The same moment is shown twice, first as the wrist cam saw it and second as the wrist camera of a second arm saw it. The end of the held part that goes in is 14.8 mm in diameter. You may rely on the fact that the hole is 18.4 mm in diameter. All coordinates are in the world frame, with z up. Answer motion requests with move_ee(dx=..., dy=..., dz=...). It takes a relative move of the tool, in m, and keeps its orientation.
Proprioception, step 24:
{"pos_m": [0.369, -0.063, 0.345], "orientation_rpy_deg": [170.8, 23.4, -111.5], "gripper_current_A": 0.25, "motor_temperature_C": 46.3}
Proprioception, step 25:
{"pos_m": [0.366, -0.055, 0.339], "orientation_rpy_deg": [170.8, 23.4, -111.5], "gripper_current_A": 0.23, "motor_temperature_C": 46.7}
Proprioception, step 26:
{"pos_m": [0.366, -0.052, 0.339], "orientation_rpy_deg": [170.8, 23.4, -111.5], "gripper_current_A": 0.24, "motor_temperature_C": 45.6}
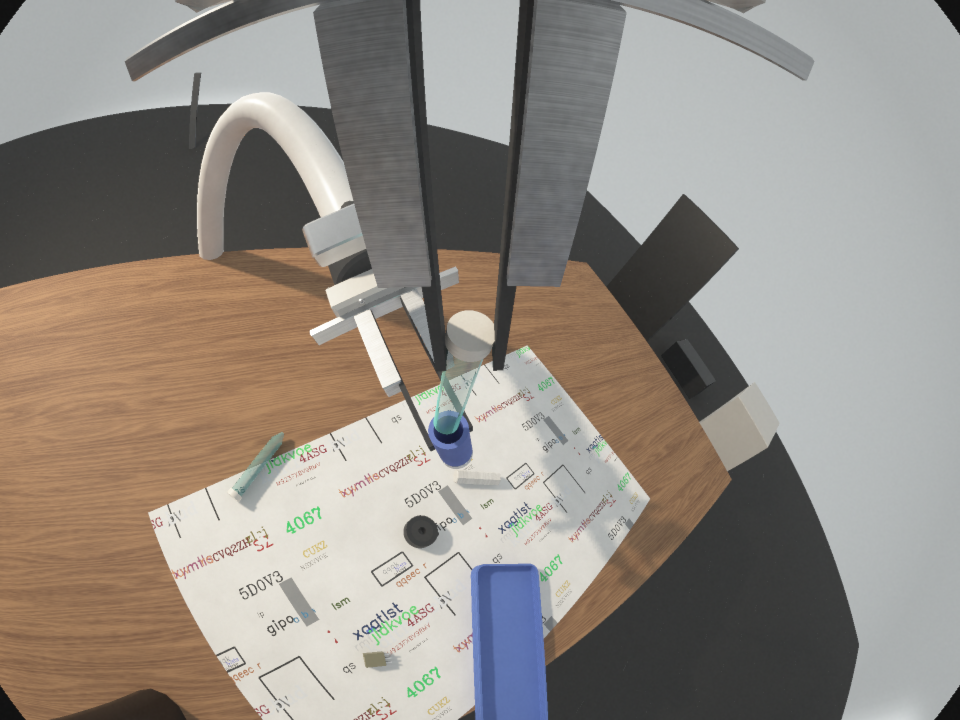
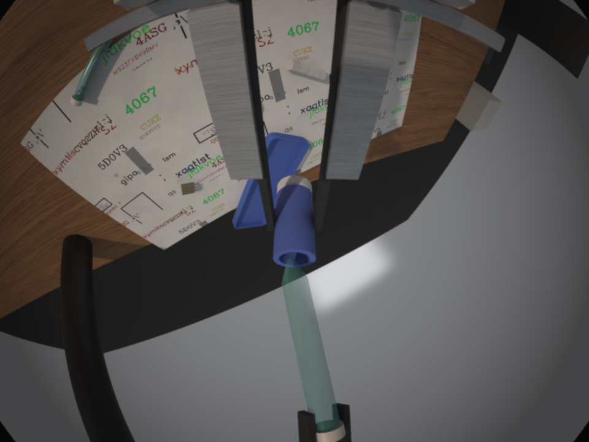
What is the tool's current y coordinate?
-0.052 m
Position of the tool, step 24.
[0.369, -0.063, 0.345]
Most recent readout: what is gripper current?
0.24 A
